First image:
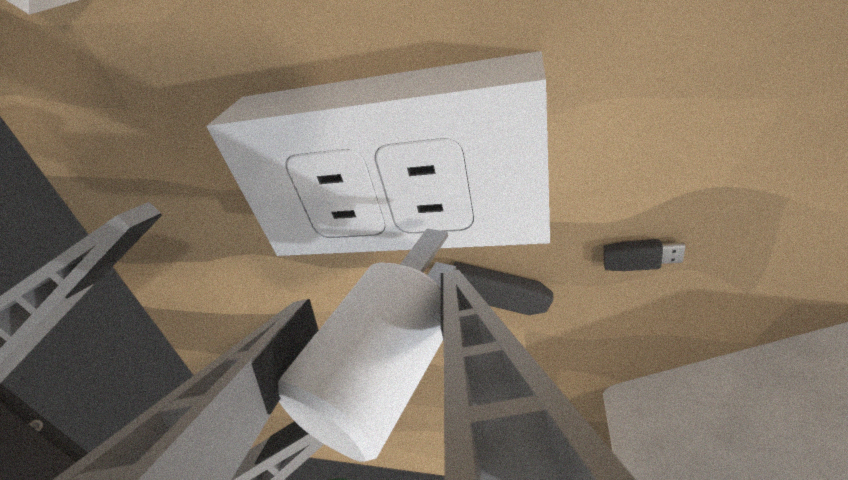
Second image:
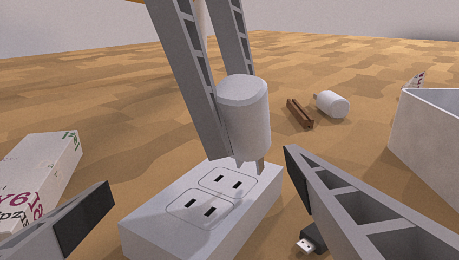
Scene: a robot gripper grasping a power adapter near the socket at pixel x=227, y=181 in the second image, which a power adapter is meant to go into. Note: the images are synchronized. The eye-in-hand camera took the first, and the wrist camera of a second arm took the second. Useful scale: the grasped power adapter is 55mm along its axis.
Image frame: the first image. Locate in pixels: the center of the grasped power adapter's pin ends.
[442, 248]

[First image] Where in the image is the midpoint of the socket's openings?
[425, 190]

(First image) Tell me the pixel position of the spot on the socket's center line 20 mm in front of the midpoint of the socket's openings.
[413, 235]

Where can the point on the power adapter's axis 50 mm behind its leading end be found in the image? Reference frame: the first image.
[334, 408]

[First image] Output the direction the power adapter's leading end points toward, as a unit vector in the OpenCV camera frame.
[0.47, -0.63, 0.62]

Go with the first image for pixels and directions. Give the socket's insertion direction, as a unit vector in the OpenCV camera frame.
[0.16, -0.63, 0.76]

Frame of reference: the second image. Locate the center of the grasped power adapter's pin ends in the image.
[250, 168]

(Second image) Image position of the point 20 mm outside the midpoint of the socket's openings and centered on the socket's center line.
[228, 151]

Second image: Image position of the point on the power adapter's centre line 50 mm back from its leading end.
[239, 95]

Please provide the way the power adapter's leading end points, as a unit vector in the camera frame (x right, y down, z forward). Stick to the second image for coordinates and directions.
[0.15, 0.74, 0.65]

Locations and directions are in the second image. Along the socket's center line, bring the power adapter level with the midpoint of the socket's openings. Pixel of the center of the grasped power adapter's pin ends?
[250, 184]

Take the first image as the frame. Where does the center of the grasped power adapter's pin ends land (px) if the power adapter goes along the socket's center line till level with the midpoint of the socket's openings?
[447, 224]

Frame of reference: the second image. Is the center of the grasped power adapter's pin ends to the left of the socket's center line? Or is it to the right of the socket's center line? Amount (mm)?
right, 12.9 mm

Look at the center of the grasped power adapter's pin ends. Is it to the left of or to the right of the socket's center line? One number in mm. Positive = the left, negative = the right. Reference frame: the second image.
-12.9

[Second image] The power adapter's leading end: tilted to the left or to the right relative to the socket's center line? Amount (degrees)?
right, 8°

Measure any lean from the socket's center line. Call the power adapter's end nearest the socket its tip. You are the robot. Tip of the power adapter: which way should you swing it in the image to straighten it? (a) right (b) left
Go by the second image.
b

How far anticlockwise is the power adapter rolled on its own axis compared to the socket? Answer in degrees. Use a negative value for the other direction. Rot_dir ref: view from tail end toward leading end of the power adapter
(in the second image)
+1

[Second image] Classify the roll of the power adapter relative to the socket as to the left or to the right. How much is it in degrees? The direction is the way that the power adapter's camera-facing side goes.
right, 1°

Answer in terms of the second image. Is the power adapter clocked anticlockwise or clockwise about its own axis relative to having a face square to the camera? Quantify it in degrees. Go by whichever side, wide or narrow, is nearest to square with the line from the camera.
clockwise, 33°

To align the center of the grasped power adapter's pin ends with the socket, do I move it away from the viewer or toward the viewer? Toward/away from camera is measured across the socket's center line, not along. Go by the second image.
away

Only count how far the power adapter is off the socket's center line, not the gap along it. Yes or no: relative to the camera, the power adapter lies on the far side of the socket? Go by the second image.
No

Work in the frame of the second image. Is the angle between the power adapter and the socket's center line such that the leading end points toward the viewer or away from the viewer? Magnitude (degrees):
away, 18°

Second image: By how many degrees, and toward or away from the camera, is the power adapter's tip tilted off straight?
18 degrees, away from the camera.

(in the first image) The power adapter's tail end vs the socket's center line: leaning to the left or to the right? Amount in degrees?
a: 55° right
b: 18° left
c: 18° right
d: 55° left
b

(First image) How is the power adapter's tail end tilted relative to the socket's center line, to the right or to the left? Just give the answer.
left

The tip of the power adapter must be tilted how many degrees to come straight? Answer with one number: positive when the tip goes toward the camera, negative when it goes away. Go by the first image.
-9°
